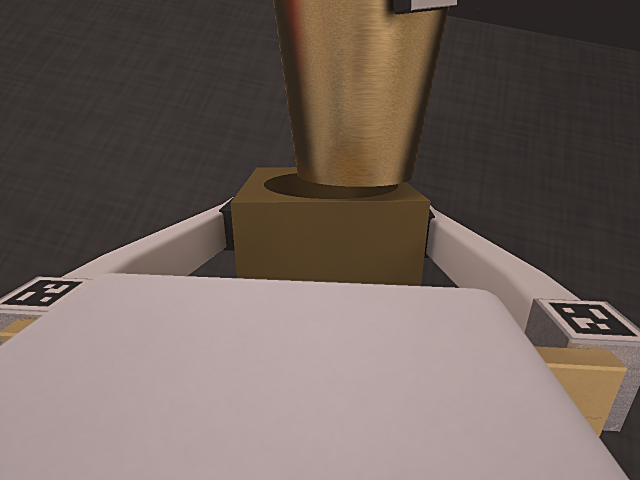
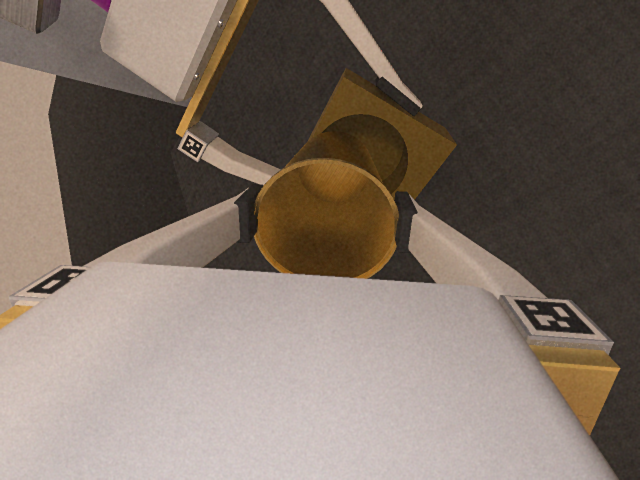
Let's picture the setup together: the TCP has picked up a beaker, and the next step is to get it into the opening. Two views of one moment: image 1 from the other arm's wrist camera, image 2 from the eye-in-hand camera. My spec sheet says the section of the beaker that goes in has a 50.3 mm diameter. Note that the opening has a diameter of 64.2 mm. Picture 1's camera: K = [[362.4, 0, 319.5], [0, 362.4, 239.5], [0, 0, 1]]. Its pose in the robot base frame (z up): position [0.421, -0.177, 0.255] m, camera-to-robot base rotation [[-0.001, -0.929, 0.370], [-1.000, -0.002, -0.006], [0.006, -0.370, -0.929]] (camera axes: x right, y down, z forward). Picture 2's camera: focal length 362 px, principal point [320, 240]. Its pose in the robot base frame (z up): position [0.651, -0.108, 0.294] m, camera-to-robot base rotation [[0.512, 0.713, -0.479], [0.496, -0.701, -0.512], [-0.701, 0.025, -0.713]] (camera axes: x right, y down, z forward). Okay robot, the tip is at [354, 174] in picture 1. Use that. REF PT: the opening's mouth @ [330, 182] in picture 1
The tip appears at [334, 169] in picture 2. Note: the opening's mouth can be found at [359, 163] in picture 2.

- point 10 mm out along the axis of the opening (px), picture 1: [330, 161]
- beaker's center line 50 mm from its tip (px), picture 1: [358, 48]
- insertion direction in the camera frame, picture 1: [0.00, 0.94, 0.35]
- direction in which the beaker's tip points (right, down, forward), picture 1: [0.00, 0.94, 0.35]
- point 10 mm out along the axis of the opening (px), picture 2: [359, 169]
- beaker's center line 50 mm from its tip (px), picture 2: [328, 204]
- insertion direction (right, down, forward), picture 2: [0.09, -0.54, 0.83]
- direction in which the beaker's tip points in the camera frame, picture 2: [0.09, -0.54, 0.83]
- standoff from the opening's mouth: 6 mm
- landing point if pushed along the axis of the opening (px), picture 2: [334, 165]
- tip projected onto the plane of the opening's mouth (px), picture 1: [353, 188]

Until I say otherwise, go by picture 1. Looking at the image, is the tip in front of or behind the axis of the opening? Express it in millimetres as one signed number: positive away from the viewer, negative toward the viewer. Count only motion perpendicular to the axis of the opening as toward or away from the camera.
-12

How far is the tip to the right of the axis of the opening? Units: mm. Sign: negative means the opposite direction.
11

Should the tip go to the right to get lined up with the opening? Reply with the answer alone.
no

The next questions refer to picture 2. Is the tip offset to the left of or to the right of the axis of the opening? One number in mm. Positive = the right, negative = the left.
-16

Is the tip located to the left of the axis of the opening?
yes
